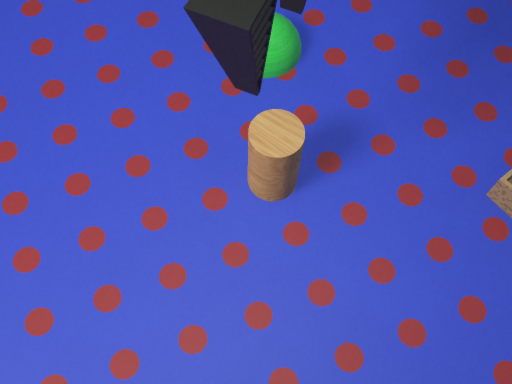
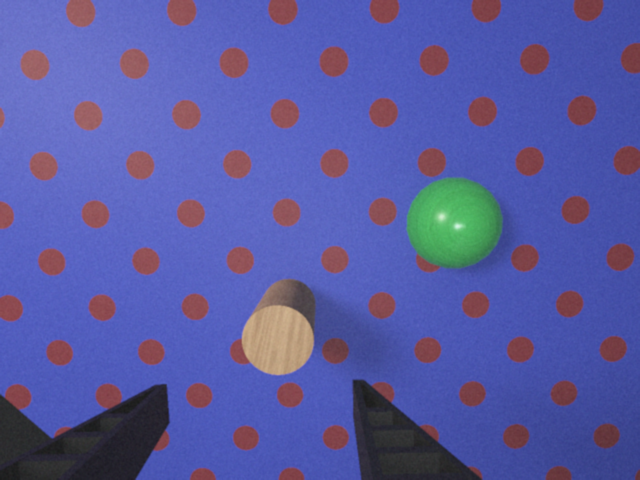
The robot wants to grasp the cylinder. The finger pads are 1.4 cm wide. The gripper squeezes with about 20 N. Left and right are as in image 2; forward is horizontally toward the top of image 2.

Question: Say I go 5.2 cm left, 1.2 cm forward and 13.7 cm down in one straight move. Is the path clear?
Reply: No
